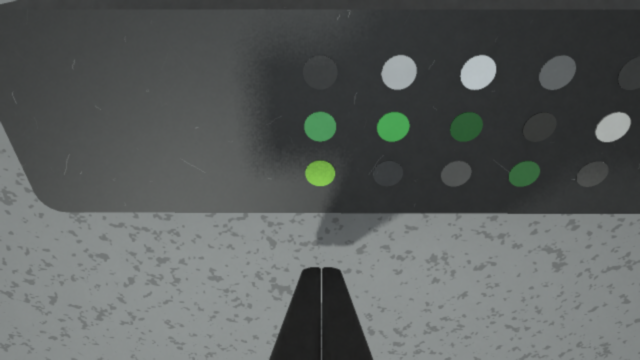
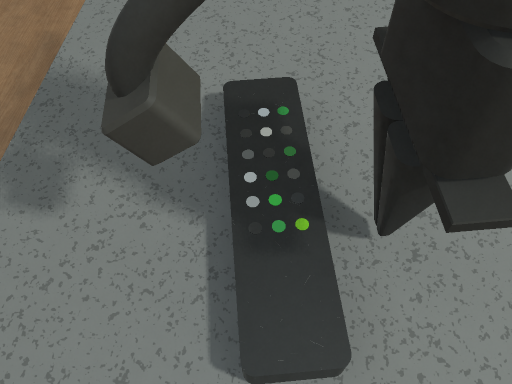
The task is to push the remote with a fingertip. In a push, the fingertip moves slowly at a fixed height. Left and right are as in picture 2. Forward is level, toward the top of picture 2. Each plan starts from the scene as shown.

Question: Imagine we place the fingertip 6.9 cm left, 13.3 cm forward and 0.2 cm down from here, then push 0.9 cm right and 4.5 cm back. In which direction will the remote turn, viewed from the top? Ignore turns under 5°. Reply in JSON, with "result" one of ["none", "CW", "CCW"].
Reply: {"result": "none"}

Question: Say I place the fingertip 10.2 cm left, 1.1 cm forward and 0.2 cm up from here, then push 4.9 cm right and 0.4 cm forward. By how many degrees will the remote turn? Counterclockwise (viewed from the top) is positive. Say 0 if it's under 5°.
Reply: 0

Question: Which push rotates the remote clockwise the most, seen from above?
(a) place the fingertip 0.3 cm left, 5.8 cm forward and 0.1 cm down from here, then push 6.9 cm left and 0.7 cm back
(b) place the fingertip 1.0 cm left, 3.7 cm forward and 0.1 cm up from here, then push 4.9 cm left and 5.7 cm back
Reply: (b)

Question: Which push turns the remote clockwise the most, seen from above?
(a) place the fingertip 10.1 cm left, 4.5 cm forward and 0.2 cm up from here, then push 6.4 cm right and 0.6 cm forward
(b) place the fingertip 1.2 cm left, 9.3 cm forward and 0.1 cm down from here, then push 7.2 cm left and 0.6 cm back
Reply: (a)

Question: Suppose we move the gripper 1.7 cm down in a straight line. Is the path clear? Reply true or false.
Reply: false

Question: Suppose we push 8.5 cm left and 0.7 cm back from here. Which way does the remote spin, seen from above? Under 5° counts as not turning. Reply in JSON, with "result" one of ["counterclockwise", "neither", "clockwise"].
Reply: {"result": "clockwise"}
